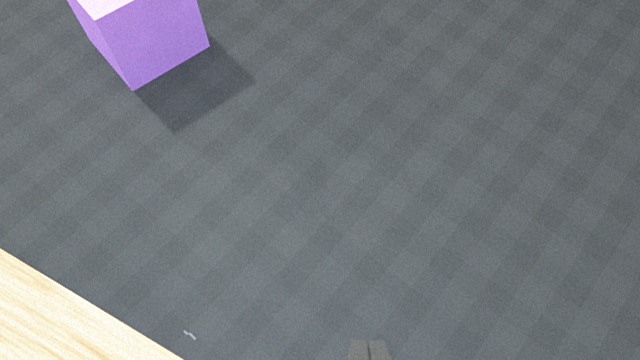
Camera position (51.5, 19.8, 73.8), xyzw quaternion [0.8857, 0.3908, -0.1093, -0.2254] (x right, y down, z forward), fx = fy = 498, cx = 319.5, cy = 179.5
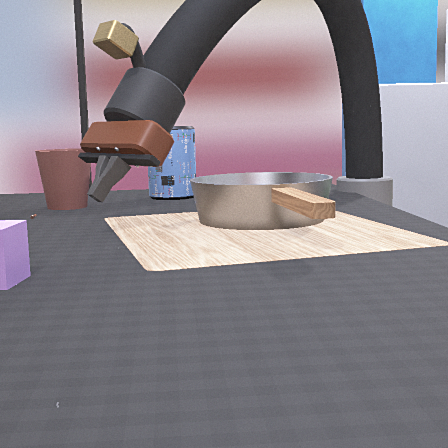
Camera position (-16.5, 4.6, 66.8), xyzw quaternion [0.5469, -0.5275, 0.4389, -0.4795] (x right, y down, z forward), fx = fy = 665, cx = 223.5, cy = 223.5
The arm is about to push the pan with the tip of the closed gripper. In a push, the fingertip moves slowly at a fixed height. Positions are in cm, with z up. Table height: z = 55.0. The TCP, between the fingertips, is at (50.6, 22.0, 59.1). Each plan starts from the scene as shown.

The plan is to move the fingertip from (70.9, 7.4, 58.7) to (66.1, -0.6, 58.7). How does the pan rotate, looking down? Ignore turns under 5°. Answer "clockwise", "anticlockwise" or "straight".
clockwise

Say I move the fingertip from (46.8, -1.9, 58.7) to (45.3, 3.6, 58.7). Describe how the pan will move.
It slides, and turns clockwise by about 15° (seen from above).

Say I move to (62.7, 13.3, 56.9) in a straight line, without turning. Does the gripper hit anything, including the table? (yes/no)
yes
